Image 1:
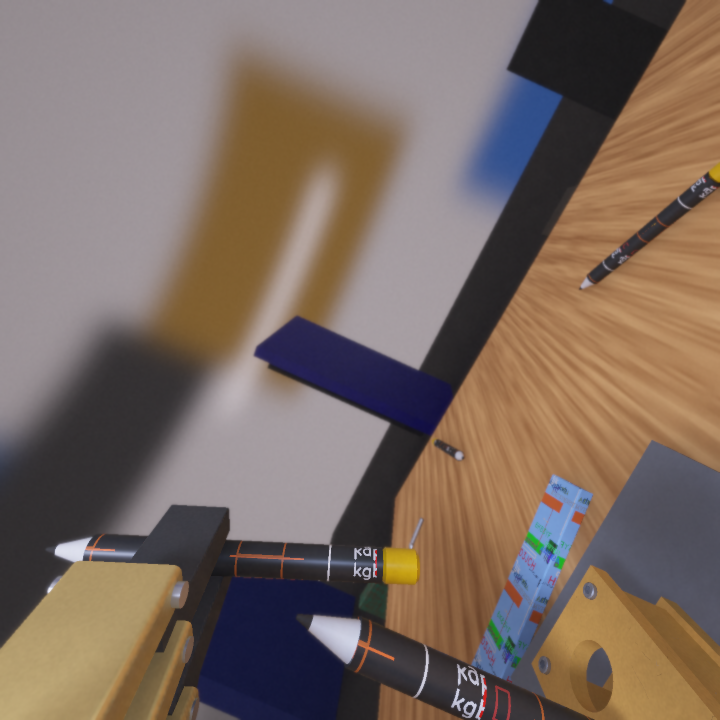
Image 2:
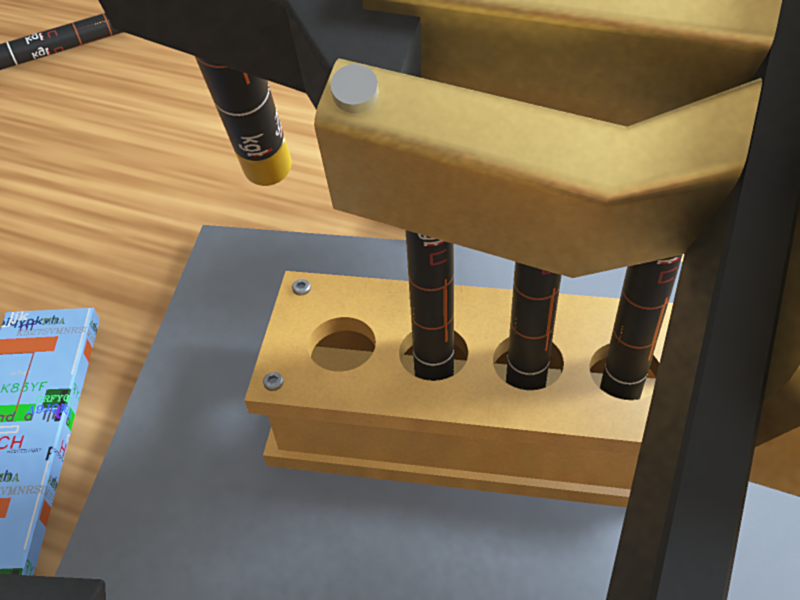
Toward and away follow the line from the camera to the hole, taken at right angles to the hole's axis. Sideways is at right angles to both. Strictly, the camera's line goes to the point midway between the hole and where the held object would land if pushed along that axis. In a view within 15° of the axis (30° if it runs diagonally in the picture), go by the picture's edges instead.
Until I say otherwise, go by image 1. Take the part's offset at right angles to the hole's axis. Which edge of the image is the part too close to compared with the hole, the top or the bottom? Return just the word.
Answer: top
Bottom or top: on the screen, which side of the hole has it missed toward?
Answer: top
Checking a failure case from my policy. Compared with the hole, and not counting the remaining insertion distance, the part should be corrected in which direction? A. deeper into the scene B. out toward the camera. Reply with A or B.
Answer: B
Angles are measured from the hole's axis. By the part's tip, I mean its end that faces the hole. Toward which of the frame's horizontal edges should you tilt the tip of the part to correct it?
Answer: Toward the bottom edge
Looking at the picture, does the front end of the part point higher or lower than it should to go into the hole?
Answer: higher
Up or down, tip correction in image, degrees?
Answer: Down 19°
